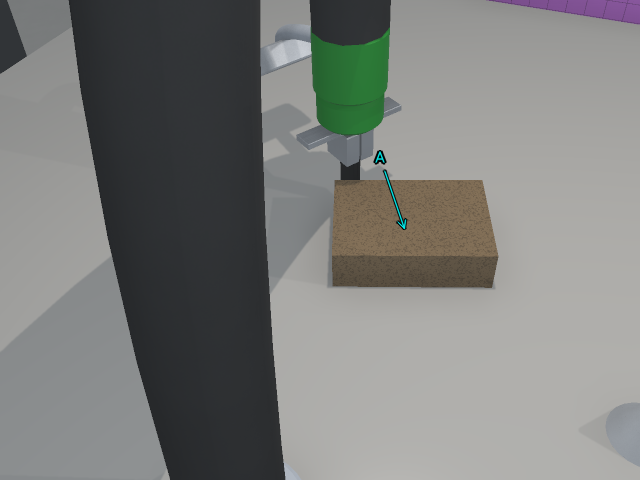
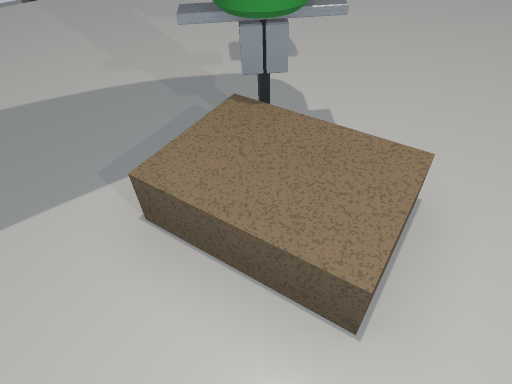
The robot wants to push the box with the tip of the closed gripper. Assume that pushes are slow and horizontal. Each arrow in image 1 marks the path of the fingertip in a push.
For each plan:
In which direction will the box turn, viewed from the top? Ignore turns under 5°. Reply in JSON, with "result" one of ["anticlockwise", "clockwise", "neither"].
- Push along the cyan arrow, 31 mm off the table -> {"result": "anticlockwise"}
